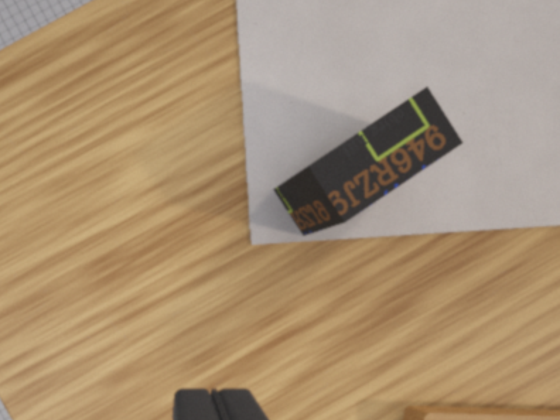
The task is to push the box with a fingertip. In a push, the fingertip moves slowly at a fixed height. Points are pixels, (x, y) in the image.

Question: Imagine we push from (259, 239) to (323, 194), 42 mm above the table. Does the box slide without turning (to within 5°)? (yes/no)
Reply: yes
